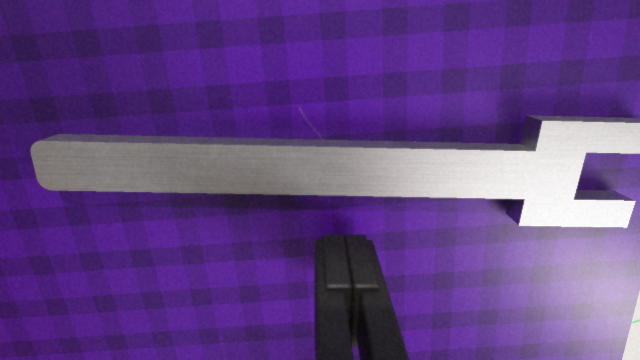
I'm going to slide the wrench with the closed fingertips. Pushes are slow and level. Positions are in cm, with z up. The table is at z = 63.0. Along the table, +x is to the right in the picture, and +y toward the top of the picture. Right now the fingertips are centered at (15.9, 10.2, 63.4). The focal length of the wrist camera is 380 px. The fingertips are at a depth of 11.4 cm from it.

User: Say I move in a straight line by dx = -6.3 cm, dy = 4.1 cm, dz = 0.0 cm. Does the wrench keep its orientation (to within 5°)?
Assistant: No.

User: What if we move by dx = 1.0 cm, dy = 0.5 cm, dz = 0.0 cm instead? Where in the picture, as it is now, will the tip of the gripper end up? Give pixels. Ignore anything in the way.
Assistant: (378, 245)

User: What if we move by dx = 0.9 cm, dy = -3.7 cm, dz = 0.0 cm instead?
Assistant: (366, 355)
